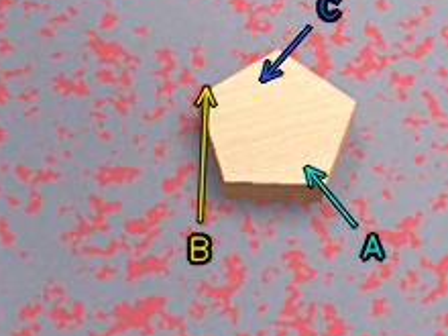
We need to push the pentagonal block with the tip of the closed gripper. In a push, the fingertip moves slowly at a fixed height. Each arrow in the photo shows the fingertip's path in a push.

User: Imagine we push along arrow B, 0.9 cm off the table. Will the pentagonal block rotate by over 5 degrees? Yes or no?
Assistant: Yes
